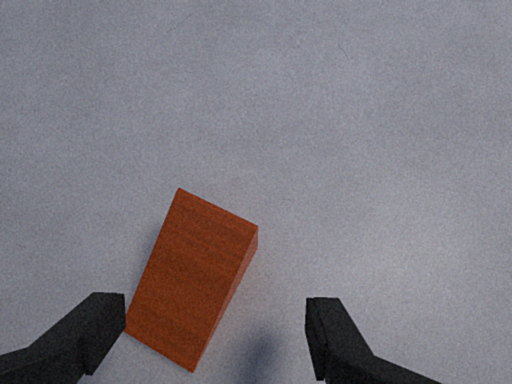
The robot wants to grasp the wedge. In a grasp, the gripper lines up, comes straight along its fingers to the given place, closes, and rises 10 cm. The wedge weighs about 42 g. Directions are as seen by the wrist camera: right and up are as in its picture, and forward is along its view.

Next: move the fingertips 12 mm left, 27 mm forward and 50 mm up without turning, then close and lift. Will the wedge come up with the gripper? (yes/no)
no

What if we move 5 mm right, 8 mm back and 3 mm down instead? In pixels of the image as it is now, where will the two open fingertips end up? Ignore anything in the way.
[130, 326] and [323, 330]

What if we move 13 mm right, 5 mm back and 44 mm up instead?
[157, 187] and [344, 191]

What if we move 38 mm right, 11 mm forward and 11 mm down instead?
[234, 326] and [398, 330]

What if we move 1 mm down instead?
[126, 312] and [305, 316]

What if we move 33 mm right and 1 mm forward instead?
[219, 309] and [397, 313]
